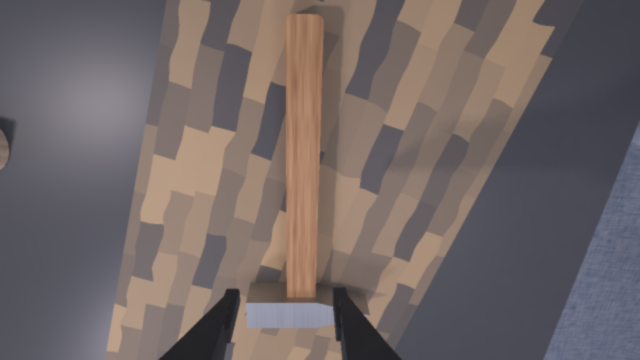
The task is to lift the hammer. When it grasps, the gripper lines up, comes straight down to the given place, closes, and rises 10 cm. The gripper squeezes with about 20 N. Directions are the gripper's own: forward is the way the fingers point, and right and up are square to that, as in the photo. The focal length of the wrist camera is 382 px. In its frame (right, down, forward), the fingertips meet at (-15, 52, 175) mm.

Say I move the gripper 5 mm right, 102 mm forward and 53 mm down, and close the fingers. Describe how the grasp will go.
The fingers miss it, and close on air.

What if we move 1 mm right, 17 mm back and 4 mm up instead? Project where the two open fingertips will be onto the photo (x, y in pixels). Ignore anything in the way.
(234, 314) and (336, 312)
